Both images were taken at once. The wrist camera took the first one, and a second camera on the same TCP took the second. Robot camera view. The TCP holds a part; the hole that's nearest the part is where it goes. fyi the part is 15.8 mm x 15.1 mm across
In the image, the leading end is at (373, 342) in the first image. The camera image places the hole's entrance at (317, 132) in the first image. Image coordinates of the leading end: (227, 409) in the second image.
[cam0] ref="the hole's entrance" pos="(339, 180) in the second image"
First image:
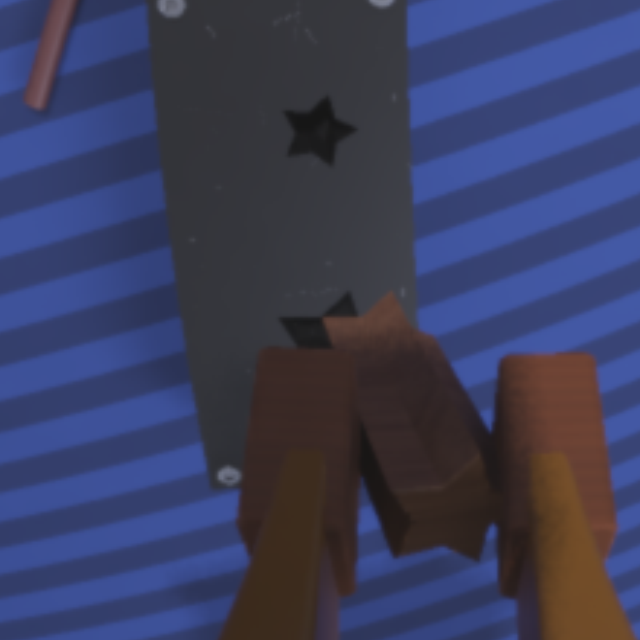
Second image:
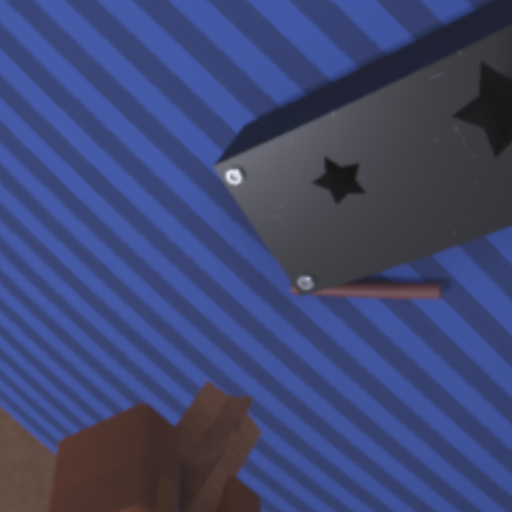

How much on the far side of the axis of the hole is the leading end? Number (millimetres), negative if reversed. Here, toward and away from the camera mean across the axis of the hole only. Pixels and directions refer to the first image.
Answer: -0.8
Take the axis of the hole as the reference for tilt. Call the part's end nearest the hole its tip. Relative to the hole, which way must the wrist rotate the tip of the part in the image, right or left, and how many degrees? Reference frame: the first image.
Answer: Right, 5 degrees
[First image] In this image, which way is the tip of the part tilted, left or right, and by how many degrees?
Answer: Left, 5 degrees
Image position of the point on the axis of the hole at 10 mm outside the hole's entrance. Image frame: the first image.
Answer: (321, 147)
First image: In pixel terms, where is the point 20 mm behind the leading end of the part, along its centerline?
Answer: (412, 425)
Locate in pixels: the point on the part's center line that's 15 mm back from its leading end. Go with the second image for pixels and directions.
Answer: (194, 461)
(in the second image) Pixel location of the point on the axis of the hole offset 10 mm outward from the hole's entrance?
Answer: (332, 198)
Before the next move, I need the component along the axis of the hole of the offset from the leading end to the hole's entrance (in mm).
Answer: 90.4
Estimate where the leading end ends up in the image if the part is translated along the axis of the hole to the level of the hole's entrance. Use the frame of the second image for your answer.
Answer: (337, 181)
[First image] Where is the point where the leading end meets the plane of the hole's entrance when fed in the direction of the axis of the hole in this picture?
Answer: (318, 128)
